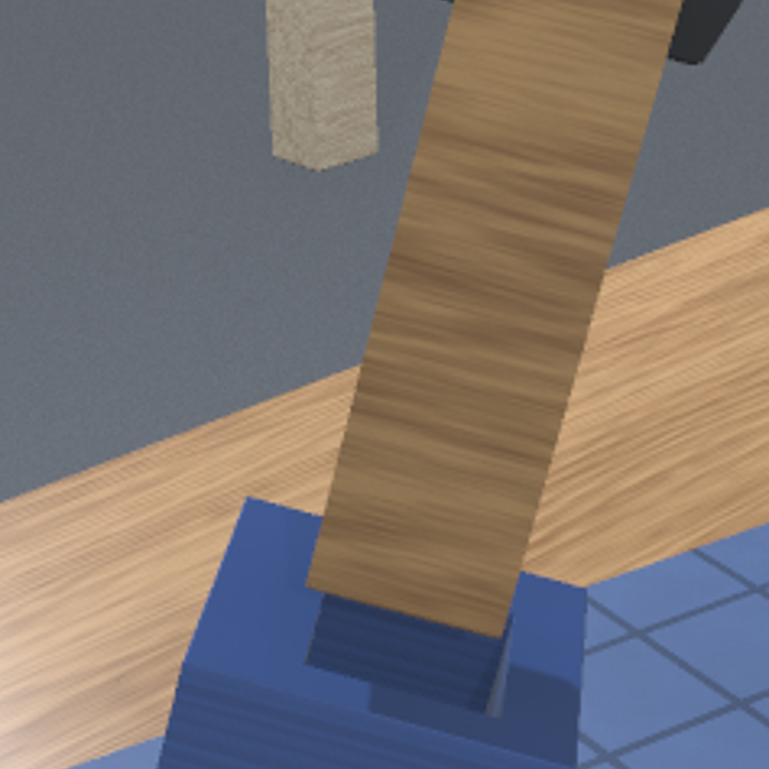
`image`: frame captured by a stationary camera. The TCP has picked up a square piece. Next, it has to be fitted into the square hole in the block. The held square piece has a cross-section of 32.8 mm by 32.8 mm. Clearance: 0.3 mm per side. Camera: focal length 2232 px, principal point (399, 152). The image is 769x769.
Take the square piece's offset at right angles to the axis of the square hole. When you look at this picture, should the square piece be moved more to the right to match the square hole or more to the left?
right
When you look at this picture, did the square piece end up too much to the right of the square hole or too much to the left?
left
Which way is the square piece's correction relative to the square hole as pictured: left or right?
Right
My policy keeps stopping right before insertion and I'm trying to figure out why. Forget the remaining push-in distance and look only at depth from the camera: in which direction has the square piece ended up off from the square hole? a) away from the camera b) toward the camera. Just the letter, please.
a
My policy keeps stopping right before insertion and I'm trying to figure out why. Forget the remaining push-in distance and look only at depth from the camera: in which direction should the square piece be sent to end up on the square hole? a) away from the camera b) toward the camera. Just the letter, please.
b
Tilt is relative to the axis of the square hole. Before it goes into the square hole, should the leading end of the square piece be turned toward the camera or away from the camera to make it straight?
away
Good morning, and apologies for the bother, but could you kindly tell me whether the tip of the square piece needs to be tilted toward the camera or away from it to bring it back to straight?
Away
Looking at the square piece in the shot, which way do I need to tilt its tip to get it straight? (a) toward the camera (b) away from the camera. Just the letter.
b
